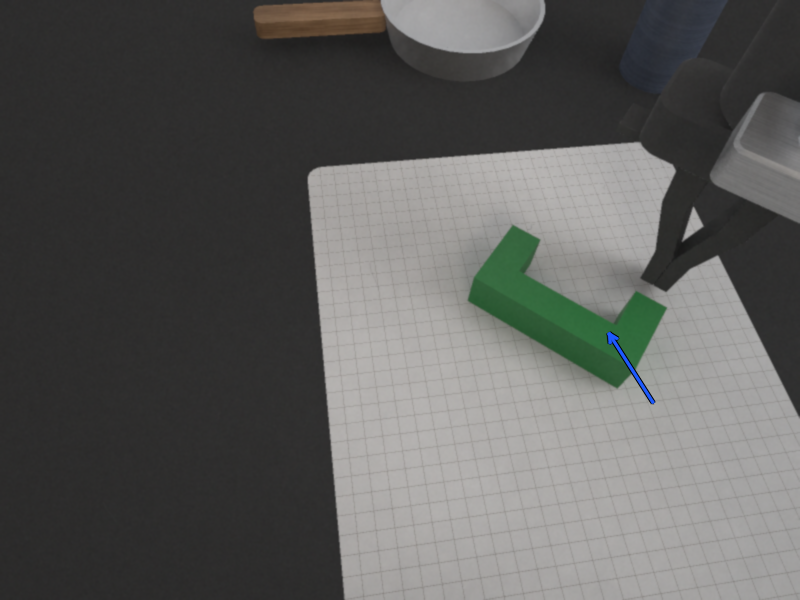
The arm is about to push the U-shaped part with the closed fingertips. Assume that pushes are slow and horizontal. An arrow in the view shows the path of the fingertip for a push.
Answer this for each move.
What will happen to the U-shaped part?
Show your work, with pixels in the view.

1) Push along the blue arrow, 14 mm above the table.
Center of mass: (559, 310)
Path: (652, 402) to (609, 333)
Looking along the push, its line passes 21 mm right of the center of mass.
Pushing on the right turns it counterclockwise.
Answer: It slides, and turns counterclockwise by about 10° (seen from above).
